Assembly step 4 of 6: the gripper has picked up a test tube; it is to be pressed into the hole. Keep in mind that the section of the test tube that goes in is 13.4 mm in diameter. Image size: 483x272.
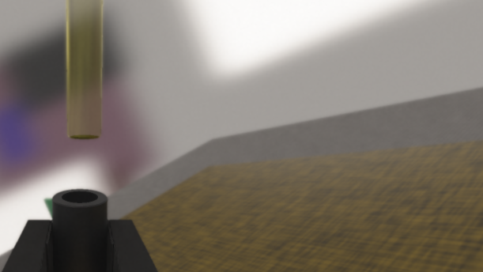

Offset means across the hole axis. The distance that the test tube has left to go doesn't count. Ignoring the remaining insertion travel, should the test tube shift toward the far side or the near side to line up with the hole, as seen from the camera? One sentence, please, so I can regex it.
It should shift toward the near side.
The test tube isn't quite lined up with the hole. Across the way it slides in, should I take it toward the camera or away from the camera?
toward
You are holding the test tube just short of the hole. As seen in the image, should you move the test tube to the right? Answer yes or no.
No
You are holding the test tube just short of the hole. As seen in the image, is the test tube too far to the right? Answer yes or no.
Yes
